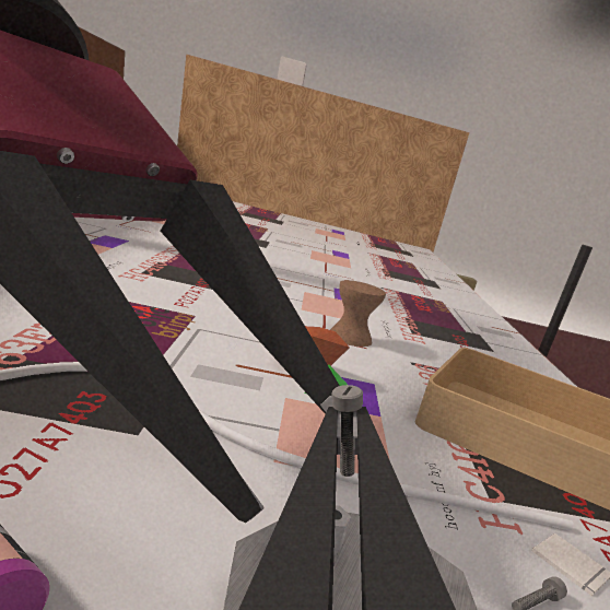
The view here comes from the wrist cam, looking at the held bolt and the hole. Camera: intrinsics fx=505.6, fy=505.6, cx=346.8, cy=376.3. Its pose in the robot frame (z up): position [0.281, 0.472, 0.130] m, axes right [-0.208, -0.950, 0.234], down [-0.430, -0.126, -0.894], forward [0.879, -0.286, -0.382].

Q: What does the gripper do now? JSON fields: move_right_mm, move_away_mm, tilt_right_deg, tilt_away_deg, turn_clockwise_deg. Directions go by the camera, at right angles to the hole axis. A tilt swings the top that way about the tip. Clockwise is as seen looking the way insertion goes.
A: {"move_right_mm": -0.4, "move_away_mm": 5.8, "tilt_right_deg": 13, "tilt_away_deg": 3, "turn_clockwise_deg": 0}
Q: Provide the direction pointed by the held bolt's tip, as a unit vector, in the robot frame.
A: [-0.04, -0.23, -0.97]
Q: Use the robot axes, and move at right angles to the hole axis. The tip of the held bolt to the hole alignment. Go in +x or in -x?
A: +x
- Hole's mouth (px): [334, 514]
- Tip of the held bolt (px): [347, 472]
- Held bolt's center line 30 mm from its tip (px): [347, 391]
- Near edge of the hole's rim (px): [332, 519]
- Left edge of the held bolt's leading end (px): [340, 472]
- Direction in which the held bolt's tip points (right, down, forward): [0.00, 0.91, 0.40]
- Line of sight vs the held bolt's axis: 55.4°
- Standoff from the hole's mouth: 22.1 mm
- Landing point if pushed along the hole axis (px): [332, 524]
